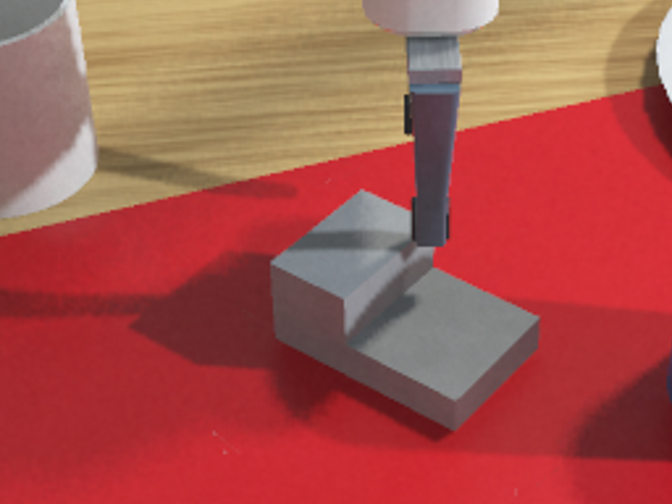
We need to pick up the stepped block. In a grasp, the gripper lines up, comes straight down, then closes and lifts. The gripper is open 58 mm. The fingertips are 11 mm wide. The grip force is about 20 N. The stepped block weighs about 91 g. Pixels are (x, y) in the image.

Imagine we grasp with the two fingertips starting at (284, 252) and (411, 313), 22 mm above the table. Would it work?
Yes
